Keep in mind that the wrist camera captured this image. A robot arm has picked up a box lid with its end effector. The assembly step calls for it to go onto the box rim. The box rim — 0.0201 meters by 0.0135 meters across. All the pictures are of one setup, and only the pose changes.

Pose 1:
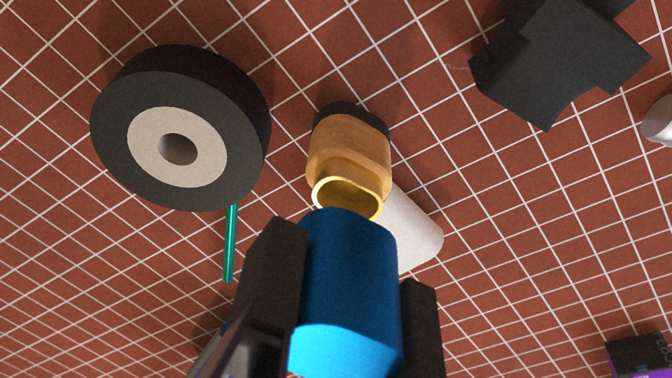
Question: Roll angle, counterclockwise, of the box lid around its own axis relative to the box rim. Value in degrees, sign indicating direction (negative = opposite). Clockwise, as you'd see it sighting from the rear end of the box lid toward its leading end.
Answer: 0
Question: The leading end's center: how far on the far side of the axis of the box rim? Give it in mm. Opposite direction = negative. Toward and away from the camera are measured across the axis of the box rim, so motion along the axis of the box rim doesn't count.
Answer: 0.0
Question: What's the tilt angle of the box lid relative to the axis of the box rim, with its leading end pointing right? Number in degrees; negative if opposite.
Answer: 0
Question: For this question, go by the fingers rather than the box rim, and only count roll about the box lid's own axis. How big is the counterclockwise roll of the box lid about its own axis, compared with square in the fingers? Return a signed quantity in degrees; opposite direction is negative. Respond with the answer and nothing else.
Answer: 0
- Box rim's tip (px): [347, 201]
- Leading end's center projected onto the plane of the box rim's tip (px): [347, 201]

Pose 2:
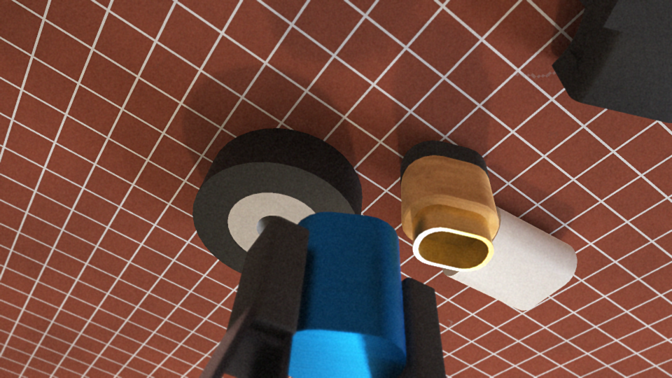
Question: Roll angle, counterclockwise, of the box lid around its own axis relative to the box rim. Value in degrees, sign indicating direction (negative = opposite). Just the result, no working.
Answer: 7
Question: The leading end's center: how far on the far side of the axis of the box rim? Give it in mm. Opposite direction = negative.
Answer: -5.3
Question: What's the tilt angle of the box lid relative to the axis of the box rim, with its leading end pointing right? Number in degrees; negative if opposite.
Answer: -2
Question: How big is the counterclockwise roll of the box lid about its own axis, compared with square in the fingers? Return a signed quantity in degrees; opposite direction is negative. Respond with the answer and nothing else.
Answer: 27
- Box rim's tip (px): [453, 250]
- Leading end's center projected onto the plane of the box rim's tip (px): [346, 235]
